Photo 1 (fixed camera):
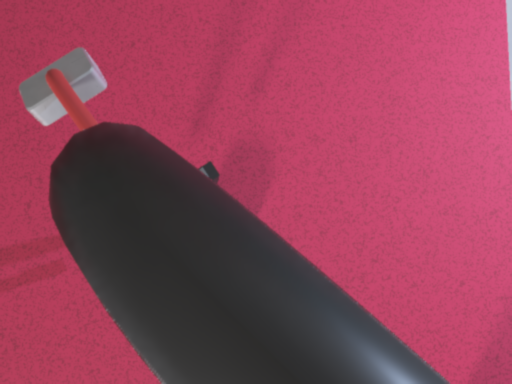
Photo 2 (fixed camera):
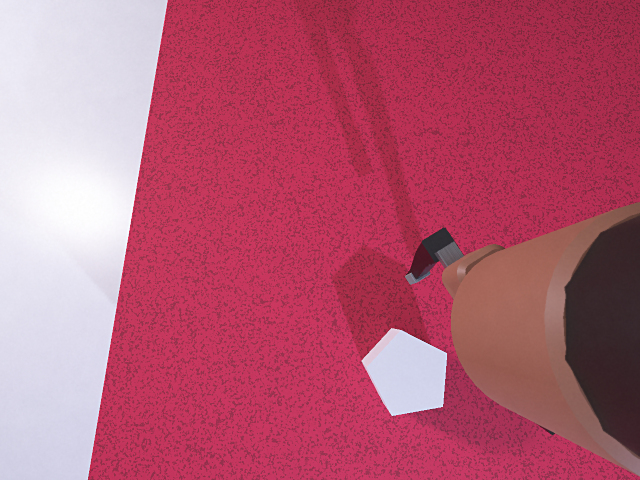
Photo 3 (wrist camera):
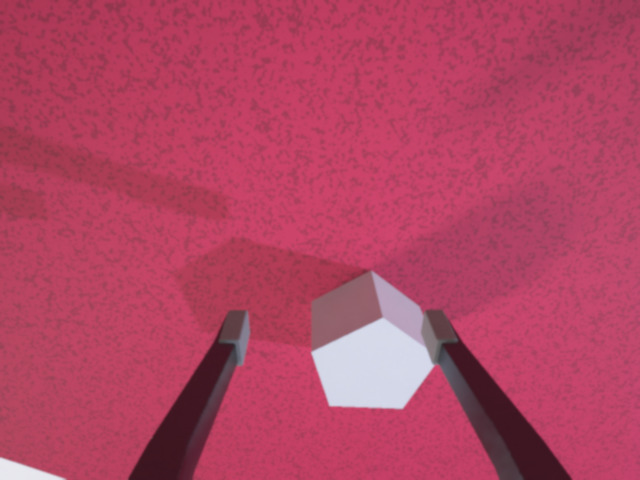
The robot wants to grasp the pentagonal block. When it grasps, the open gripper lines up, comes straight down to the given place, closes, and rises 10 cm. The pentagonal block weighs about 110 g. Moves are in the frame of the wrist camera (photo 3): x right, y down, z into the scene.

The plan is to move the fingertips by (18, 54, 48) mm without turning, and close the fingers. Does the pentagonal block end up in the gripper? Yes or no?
Yes

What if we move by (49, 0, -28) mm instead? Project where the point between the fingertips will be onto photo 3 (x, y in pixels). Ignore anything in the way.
(471, 338)

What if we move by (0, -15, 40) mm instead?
(332, 279)

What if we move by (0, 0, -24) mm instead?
(338, 335)

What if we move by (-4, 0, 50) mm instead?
(324, 303)
